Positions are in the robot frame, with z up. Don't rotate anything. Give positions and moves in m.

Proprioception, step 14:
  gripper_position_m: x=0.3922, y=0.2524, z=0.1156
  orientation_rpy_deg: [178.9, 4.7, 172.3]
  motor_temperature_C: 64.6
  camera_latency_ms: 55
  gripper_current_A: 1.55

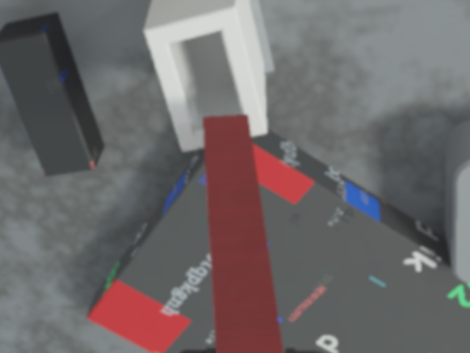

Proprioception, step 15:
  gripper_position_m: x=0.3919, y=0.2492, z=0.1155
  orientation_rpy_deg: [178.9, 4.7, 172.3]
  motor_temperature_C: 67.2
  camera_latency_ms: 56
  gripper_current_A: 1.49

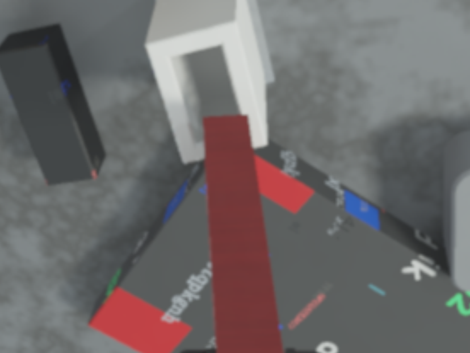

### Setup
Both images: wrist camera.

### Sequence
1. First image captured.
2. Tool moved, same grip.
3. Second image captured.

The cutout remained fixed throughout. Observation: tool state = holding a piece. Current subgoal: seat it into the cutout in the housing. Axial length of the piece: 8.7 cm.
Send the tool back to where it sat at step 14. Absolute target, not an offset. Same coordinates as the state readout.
x=0.3922, y=0.2524, z=0.1156
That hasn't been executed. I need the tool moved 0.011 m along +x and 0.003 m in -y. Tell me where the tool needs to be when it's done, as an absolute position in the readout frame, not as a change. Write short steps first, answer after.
Now at x=0.3919, y=0.2492, z=0.1155
Move by x=0.0110, y=-0.0030, z=0.0000
x: 0.3919 + 0.0110 = 0.4029
y: 0.2492 - 0.0030 = 0.2462
z: 0.1155 + 0.0000 = 0.1155
Final answer: x=0.4029, y=0.2462, z=0.1155
